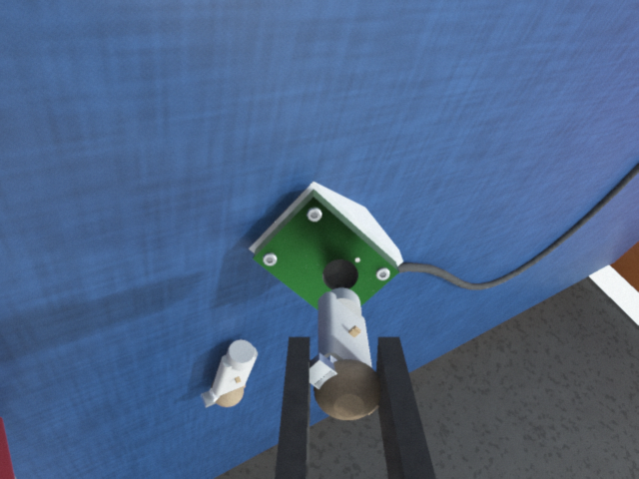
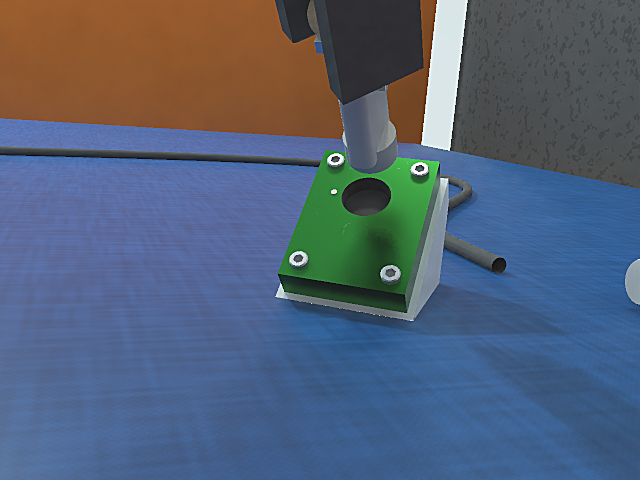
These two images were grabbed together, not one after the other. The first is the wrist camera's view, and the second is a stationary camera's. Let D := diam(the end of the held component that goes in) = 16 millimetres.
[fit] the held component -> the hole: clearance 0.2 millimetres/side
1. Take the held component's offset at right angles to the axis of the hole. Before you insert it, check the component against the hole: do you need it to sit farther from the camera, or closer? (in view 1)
Closer
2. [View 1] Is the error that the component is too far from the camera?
Yes
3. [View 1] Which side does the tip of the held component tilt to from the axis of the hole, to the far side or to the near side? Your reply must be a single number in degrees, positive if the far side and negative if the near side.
0
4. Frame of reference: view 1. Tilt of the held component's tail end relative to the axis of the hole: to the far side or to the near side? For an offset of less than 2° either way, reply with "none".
none
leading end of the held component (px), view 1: [341, 303]
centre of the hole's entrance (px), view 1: [340, 275]
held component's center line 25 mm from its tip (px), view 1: [343, 338]
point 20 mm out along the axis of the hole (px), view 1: [342, 298]
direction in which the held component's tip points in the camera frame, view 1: [0.00, -0.41, 0.91]
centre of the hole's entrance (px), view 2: [366, 196]
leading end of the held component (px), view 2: [372, 155]
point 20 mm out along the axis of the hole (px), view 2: [359, 154]
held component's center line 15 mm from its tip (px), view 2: [366, 119]
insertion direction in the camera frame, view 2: [0.16, 0.59, 0.79]
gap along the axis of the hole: 17 mm
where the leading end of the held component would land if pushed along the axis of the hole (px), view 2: [377, 191]
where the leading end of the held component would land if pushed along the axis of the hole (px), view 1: [339, 283]
